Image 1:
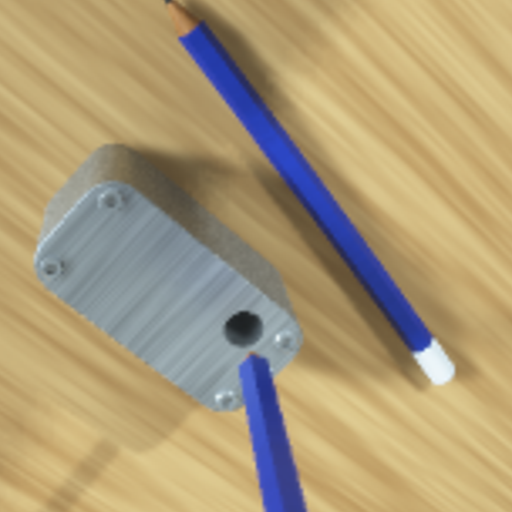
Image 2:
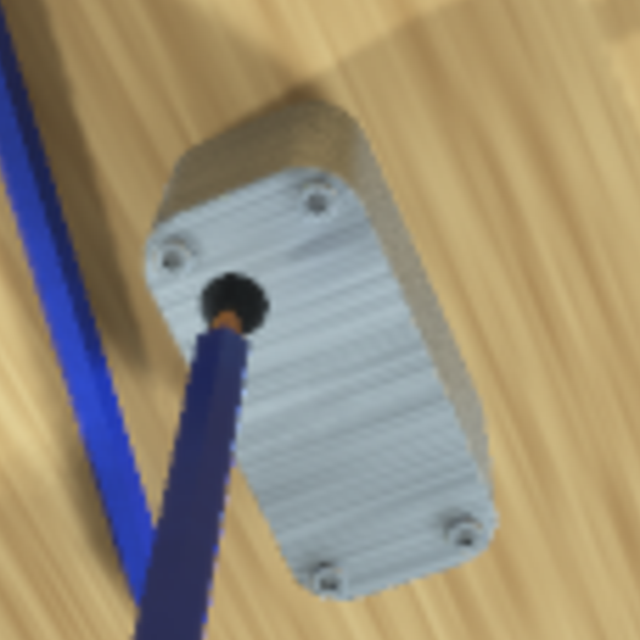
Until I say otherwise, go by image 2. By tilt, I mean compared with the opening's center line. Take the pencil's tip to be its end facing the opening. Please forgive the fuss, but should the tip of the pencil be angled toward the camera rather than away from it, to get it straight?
No
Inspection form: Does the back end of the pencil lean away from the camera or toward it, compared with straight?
The back end leans 7° away from the camera.
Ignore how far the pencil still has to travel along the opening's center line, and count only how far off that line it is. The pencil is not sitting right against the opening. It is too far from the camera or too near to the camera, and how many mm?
Too near to the camera, by 3 mm.
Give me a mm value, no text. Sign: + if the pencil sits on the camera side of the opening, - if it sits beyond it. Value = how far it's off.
3
